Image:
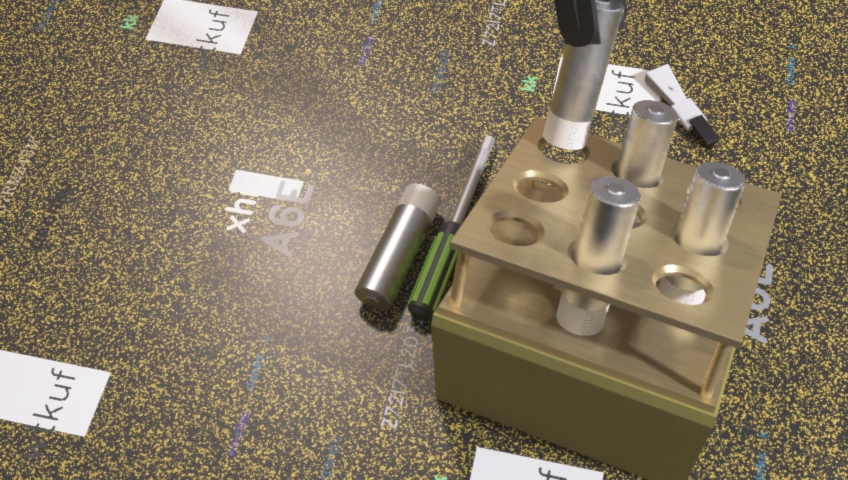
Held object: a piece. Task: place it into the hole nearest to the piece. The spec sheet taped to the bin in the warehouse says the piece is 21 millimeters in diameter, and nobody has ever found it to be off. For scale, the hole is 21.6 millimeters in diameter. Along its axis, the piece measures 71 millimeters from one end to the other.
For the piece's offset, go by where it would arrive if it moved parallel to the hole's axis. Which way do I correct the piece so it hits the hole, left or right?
right
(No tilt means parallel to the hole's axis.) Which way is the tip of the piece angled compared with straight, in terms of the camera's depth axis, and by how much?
Toward the camera, 6°
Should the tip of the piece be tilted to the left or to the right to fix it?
The tip should be tilted to the right.
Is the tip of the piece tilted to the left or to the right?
The tip is tilted to the left.
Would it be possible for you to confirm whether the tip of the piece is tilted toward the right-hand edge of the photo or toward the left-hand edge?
It is tilted toward the left-hand edge.
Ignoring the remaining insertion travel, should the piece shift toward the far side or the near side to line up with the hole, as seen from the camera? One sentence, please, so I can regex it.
It should shift toward the near side.
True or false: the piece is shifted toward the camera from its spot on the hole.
False
